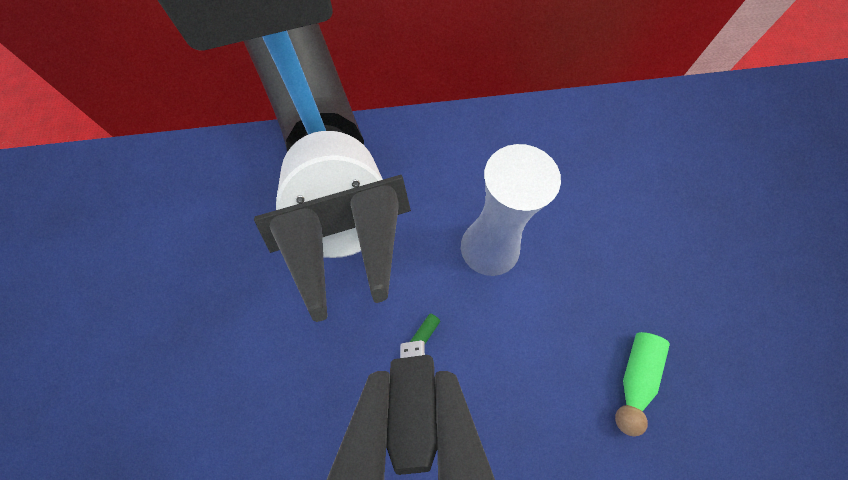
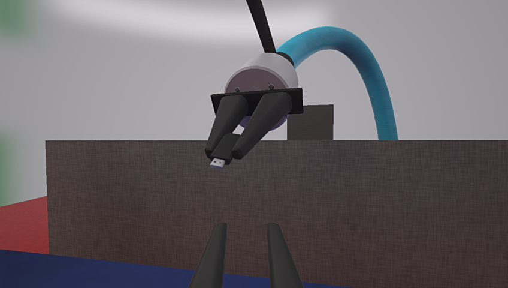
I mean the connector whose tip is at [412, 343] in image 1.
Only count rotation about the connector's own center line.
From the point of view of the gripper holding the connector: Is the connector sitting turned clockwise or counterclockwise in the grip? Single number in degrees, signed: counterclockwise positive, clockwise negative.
+12
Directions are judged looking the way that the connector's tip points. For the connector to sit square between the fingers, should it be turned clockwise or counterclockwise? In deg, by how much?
clockwise, 12°
